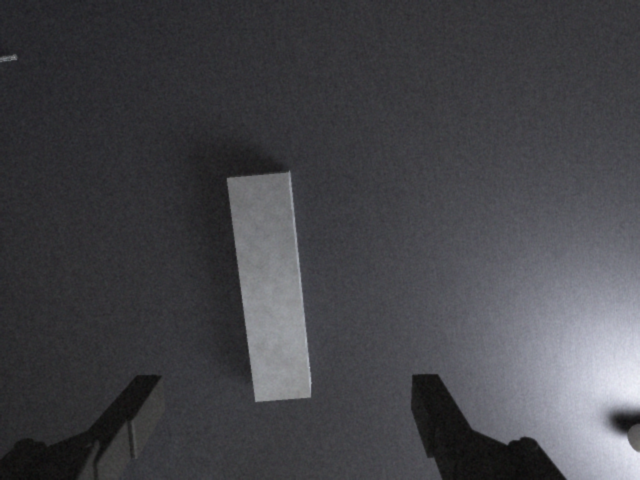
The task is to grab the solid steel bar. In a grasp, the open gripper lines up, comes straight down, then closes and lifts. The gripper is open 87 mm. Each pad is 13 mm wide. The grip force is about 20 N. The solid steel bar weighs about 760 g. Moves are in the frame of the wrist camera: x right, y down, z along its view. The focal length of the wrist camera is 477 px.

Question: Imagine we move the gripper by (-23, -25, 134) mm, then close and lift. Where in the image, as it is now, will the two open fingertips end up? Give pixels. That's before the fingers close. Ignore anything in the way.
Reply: (197, 285) and (334, 285)

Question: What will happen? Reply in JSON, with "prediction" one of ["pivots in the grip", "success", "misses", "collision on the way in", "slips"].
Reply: {"prediction": "success"}
